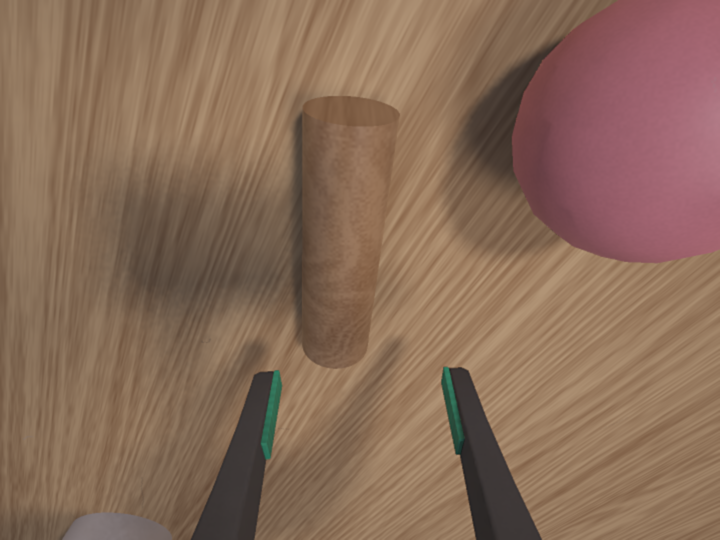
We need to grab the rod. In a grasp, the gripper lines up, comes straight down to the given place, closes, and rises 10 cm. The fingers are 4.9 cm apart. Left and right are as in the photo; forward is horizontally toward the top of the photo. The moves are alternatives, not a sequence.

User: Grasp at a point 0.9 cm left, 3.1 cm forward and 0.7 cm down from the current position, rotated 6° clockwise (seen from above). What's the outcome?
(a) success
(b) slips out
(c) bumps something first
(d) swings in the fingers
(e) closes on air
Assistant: e

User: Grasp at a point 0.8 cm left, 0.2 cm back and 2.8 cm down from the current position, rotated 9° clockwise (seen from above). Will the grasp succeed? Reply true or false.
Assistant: true

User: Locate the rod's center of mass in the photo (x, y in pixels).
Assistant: (341, 249)

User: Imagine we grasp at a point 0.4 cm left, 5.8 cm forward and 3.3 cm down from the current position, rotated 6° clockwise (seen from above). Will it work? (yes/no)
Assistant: yes

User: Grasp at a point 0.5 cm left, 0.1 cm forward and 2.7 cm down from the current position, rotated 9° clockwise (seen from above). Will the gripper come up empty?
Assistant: No.

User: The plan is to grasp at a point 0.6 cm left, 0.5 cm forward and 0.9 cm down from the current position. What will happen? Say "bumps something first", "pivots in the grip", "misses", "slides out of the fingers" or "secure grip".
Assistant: misses
